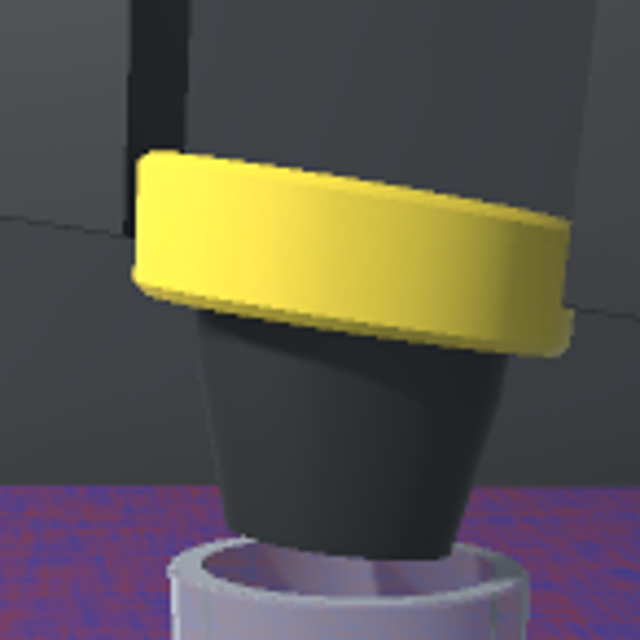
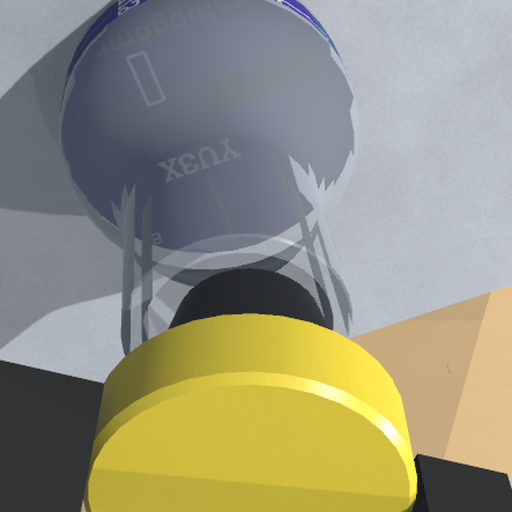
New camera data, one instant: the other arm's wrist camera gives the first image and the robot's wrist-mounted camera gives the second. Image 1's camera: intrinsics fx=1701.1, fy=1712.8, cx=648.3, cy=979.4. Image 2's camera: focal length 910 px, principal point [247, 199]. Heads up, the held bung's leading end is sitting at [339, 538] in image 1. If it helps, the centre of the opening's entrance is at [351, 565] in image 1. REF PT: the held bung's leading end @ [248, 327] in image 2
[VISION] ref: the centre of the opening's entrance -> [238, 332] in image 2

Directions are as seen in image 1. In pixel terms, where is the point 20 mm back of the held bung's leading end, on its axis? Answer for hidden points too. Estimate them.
[356, 326]

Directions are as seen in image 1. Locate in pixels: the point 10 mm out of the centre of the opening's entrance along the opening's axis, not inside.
[349, 464]

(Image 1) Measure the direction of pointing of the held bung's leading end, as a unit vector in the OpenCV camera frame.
[-0.15, 0.92, 0.37]

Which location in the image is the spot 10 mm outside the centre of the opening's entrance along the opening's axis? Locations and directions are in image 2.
[244, 375]

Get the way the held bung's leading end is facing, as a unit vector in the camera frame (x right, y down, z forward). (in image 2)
[0.00, -0.54, 0.84]

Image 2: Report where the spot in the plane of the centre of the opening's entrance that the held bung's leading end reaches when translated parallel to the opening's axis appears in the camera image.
[246, 313]

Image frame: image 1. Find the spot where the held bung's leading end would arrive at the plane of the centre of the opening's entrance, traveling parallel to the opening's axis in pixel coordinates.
[340, 572]

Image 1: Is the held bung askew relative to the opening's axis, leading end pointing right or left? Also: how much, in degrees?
6° left

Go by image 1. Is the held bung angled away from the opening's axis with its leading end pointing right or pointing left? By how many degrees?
6° left

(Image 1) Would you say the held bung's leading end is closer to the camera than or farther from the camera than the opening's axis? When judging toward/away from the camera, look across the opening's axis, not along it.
Closer

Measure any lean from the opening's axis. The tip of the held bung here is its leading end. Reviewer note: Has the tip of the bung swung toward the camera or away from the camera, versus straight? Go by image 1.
The tip has swung 2° toward the camera.

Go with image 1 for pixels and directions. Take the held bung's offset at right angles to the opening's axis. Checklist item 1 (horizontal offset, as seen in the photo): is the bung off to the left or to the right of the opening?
Left

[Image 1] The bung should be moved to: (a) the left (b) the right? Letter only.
b

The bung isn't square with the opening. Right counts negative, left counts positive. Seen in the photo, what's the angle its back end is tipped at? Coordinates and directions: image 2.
6°

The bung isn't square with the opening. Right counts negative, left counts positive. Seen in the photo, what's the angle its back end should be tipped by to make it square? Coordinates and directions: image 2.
-6°
